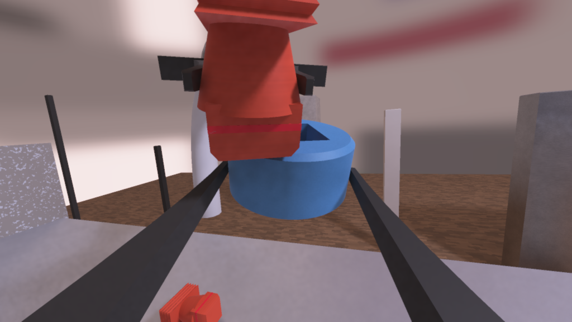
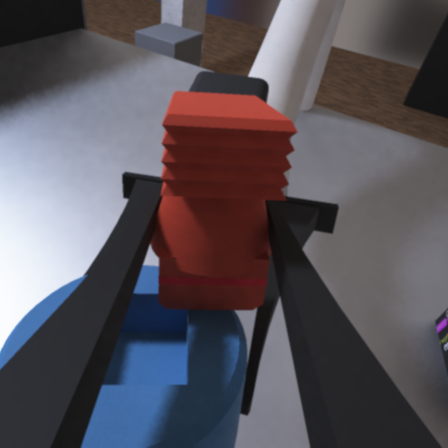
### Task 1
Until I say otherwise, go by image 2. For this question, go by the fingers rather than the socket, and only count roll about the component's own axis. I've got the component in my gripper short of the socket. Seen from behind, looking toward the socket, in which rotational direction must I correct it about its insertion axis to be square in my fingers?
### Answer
Clockwise
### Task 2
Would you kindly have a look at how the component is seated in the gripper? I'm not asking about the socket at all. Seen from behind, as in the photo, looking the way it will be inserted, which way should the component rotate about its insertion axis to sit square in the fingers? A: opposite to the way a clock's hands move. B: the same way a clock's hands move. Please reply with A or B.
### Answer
B
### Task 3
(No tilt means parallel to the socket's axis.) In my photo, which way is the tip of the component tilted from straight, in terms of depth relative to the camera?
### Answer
Toward the camera
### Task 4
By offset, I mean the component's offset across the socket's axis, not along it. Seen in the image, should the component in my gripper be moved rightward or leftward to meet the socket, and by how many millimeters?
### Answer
Leftward, 22 mm
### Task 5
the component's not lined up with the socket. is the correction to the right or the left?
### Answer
to the left
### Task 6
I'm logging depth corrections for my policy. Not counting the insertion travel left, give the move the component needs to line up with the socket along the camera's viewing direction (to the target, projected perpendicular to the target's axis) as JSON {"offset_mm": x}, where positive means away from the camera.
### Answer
{"offset_mm": -19}
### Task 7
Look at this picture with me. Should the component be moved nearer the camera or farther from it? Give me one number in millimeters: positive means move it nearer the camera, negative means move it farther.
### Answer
+19 mm
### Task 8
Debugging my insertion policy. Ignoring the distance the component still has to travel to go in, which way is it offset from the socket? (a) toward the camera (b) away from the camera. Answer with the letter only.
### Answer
b
